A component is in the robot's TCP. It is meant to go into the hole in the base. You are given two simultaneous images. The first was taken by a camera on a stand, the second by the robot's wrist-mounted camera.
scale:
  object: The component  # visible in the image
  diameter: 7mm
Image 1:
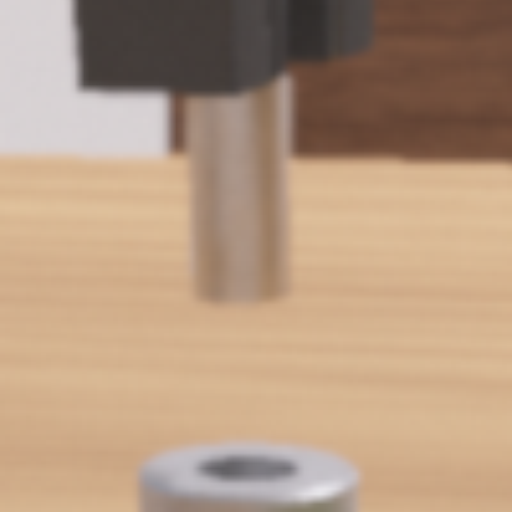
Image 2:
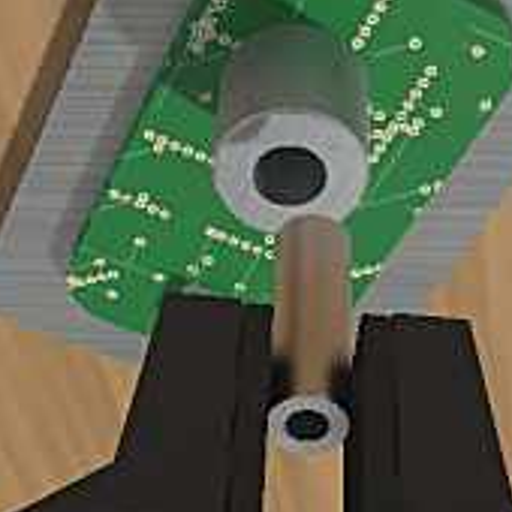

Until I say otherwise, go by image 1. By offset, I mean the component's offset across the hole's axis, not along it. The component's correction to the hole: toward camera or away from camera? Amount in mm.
Toward camera, 2.6 mm.
